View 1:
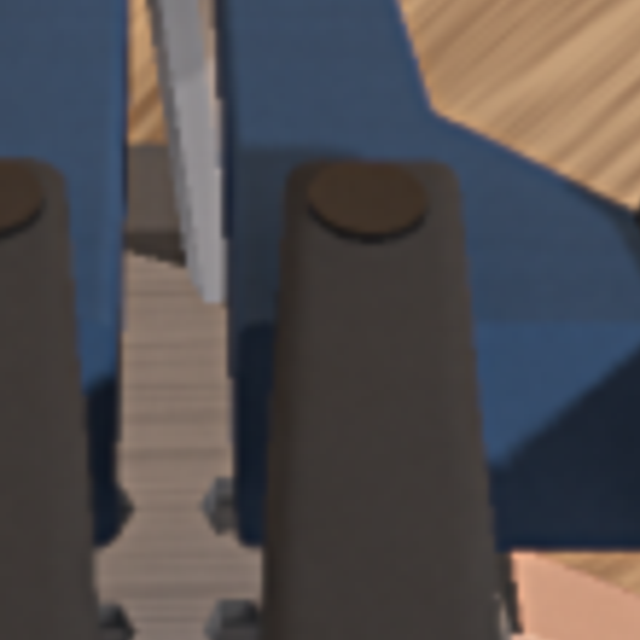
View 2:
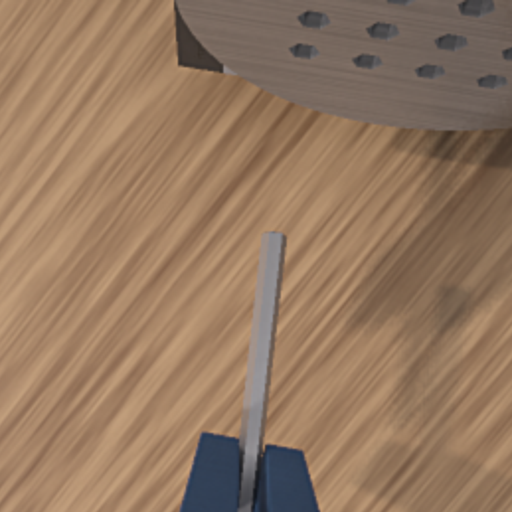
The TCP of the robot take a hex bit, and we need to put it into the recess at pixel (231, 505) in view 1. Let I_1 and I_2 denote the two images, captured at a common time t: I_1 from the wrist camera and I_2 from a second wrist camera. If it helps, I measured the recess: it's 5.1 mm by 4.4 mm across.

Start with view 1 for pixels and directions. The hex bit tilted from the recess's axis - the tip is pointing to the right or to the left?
Right
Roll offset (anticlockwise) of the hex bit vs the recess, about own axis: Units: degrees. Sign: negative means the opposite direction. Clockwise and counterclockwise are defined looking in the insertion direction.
-1
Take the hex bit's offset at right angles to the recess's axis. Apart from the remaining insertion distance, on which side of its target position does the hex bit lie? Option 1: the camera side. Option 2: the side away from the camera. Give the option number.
2
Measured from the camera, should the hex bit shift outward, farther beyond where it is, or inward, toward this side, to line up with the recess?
Inward
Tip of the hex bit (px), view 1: (219, 278)
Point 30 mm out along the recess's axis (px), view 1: (217, 325)
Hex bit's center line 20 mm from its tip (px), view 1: (199, 126)
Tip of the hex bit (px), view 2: (274, 234)
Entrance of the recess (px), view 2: (304, 51)
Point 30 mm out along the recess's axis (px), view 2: (276, 245)
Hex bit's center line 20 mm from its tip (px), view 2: (261, 353)
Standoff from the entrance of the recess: 27.2 mm
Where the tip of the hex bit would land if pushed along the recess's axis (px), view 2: (298, 65)
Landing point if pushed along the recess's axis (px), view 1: (231, 443)
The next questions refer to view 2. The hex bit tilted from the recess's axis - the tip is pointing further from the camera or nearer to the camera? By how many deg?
0 degrees
